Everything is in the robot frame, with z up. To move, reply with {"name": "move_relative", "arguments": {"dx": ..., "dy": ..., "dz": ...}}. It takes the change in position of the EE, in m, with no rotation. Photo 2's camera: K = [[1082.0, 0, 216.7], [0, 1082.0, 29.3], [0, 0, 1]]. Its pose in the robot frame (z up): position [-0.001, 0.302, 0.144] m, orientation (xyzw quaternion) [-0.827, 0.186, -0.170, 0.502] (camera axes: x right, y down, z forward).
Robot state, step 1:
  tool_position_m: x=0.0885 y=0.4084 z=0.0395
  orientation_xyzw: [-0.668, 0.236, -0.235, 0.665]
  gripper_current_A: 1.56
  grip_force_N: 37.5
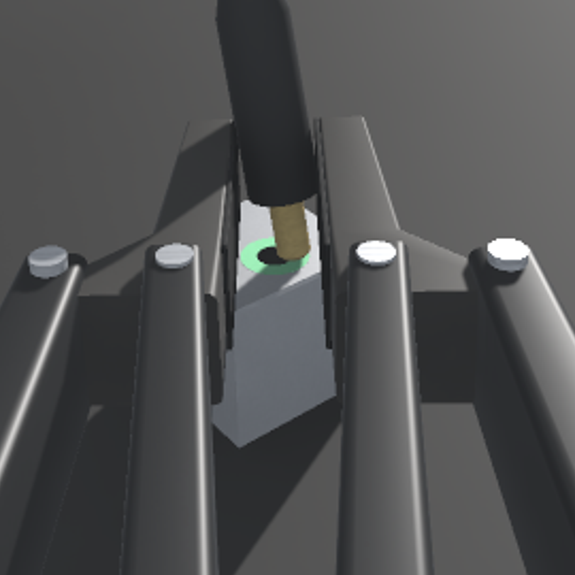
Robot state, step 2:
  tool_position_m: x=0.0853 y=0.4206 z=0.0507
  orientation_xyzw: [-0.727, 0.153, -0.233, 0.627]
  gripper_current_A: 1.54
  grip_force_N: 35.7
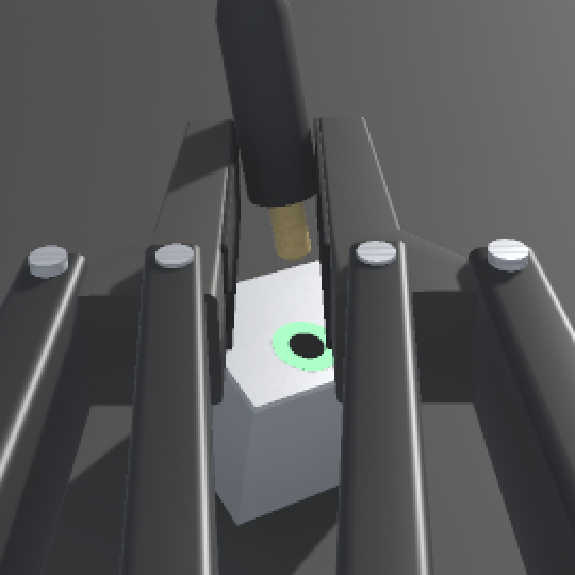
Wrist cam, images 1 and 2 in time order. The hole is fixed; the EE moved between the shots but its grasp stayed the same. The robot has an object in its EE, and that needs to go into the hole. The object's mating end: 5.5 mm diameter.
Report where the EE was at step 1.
x=0.0885 y=0.4084 z=0.0395
